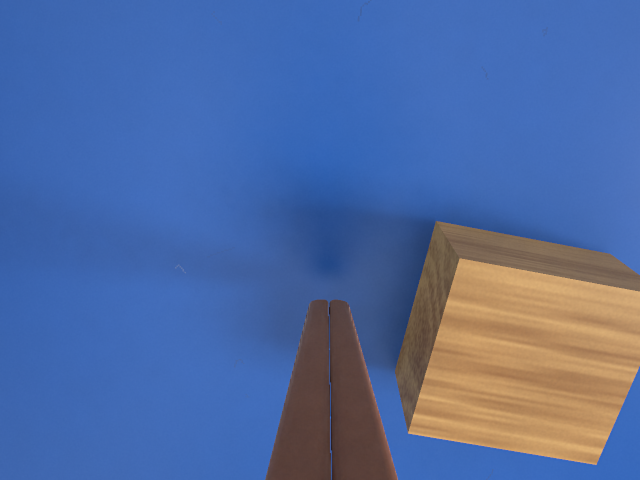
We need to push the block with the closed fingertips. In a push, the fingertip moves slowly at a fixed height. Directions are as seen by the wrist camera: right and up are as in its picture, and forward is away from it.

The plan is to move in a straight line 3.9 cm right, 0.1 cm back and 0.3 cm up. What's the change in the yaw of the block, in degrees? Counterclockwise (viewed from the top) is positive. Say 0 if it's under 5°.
-20

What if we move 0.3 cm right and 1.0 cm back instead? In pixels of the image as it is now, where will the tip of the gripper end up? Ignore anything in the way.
(342, 311)
